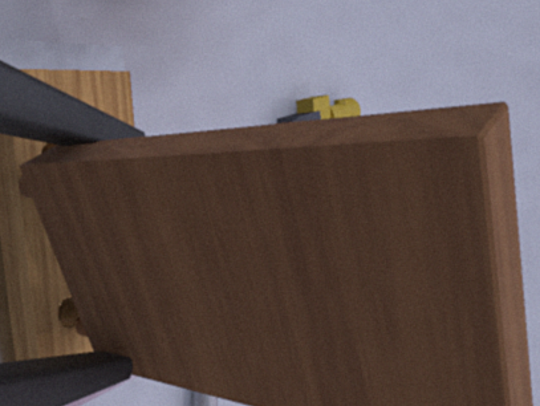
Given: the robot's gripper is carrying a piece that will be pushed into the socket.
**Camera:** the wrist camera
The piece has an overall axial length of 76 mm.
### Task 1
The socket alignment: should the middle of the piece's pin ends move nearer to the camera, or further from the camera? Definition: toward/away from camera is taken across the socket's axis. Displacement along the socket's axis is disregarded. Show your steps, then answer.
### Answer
Tip at (55, 258), socket at (62, 236)
Gap along the axis ≈ 0.6 mm
Pushed straight in, it lands at (53, 258)
Its miss has a component of 7.2 px nearer to the camera
Scale that way ≈ 4.0 px/mm
Offset = 7.2 / 4.0 = 1.8 mm
Answer: further
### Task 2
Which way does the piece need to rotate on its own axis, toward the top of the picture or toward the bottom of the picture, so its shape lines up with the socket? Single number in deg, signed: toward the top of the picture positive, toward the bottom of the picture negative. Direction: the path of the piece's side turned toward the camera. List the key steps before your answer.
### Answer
Across its tip, its midline runs from (22, 174) to (85, 333)
Matched to the socket, that would run from (45, 167) to (65, 345)
So it's rolled about 18° toward the bottom of the picture
Answer: +18
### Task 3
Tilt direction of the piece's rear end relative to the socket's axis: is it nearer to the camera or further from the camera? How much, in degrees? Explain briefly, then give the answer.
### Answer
If it were straight, the piece would be seen about 41° from end-on
It's seen about 39° from end-on
Its rear end leans 41 - 39 = 2° nearer to the camera, so its tip points further from the camera
Answer: nearer, 2 degrees
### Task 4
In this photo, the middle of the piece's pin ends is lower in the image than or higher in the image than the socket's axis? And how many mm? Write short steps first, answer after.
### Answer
Tip at (55, 258), socket at (62, 236)
Gap along the axis ≈ 0.6 mm
Pushed straight in, it lands at (53, 258)
Its miss has a component of 22.5 px toward the bottom of the picture
Scale that way ≈ 5.29 px/mm
Offset = 22.5 / 5.29 = 4.3 mm
Answer: lower, 4.3 mm
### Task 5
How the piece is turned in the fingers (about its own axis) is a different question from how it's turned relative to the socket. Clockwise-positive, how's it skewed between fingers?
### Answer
-31°
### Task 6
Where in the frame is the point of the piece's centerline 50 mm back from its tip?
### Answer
(294, 281)
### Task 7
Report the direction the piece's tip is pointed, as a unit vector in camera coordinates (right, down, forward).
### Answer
[-0.71, -0.05, 0.70]
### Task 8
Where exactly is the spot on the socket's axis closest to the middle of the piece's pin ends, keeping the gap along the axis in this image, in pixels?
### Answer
(64, 236)
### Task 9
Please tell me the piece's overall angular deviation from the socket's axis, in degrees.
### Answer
2 degrees
